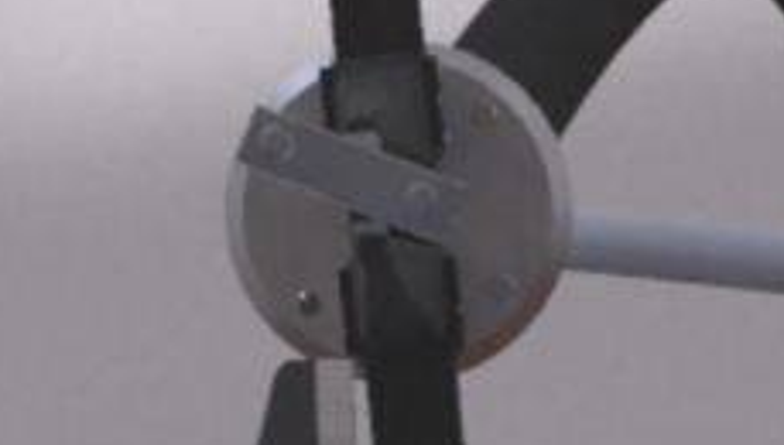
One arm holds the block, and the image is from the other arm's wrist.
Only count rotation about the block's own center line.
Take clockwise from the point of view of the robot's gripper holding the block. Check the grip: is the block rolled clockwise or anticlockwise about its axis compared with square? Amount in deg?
27 degrees anticlockwise
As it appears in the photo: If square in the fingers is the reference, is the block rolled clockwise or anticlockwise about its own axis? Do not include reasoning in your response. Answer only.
clockwise
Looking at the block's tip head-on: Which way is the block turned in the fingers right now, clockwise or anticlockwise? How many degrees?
27 degrees clockwise
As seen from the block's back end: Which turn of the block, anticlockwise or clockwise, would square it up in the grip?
clockwise
